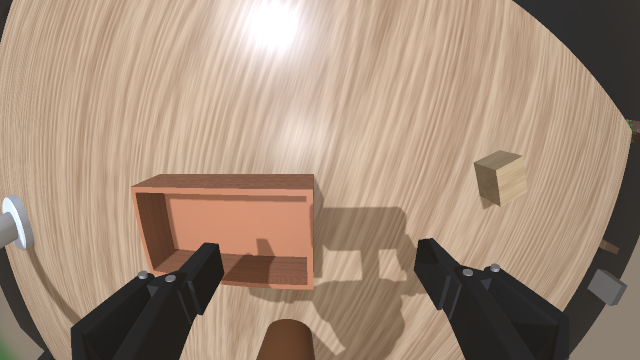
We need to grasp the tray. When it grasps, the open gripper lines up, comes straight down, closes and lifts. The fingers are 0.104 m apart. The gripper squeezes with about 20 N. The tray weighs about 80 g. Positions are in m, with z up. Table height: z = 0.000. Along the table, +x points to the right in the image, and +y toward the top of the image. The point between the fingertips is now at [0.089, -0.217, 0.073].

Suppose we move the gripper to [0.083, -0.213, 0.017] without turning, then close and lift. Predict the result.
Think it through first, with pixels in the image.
Open fingertips: [239, 214] and [382, 212]
Their height above the table: 0.017 m
Way in: clear.
The fingers overlap it by 0.025 m from their tips.
Width at the pads: 0.003 m
Once gripped, the pads press on it head-on.
Weight: about 80 g
Center of mass: [227, 225], 0.065 m horizontally from the middle of where it's gripped
The pads can hold that.
Answer: It's held firmly, and lifts cleanly.
